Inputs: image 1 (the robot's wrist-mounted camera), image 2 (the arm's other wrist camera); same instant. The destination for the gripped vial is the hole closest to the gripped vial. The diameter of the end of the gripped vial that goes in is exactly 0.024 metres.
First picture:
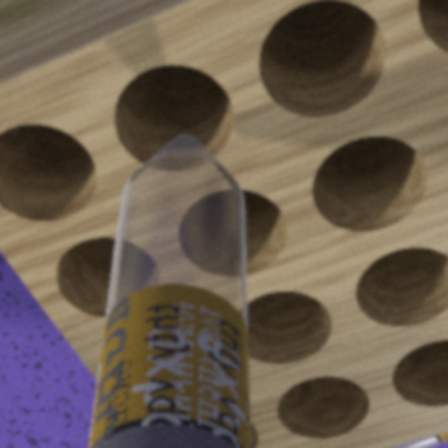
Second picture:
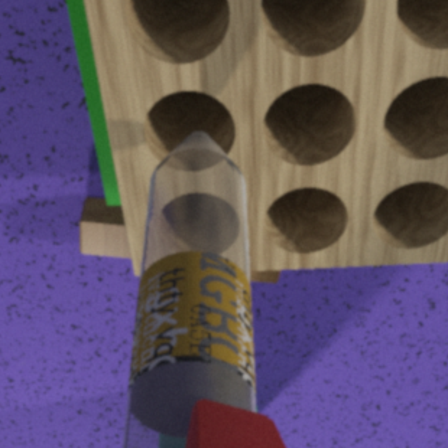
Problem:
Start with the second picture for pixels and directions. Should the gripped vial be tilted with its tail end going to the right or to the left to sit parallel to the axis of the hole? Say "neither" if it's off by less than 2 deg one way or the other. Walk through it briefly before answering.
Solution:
Leading end at (198, 140)
50 mm back along its center line: (195, 267)
If it were straight, that would be at (194, 262)
The difference has a component of 0.9 px to the right
At about 4.53 px/mm, that's 0.9 / 4.53 = 0.2 mm
Its tail end leans asin(0.2 / 50) = 0° that way
=> neither
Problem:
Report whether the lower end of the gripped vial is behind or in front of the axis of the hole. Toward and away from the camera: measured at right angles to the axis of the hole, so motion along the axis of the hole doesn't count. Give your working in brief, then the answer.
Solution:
The second picture: leading end at (198, 140), hole at (189, 132)
The first picture: leading end at (186, 146), hole at (174, 120)
Let g be the gap along the axis, d the offset away from the second picture's camera, and s the offset to the right in the second picture
s ≈ 2.7 mm
In the second picture it looks 1.9 mm out along the axis: 0.52 g + 0.86 d - 0.01 s = 1.9
In the first picture it looks 2.6 mm across the axis (right is positive): -0.95 d + 0.33 s = 2.6
Solving: g = 6.7 mm, d = -1.8 mm
=> In front
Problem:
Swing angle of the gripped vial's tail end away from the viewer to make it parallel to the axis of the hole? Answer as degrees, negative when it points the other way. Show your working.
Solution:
If it were straight, the gripped vial would be seen about 32° from end-on
It's seen about 33° from end-on
Its tail end leans 33 - 32 = 1° away from the viewer, so its leading end points toward the viewer
=> -1
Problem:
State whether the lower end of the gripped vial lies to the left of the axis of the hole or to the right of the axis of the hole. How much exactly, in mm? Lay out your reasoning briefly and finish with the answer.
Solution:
Leading end at (198, 140), hole at (189, 132)
Gap along the axis ≈ 6.8 mm
Pushed straight in, it lands at (199, 127)
Its miss has a component of 9.6 px to the right
Scale that way ≈ 3.62 px/mm
Offset = 9.6 / 3.62 = 2.7 mm
=> Right, 2.7 mm
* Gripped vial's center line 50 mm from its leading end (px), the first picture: (177, 306)
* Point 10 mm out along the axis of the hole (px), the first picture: (173, 146)
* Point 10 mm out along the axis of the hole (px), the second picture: (188, 152)
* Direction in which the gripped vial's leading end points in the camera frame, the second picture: [0.00, -0.72, 0.70]
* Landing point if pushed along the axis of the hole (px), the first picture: (186, 128)
